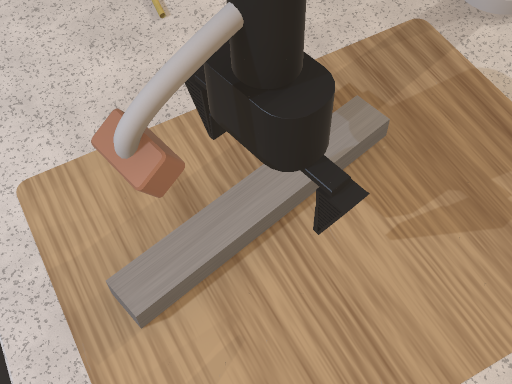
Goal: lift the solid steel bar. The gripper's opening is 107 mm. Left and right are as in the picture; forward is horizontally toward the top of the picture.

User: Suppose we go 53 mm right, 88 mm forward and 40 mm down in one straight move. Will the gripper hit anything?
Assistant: No.
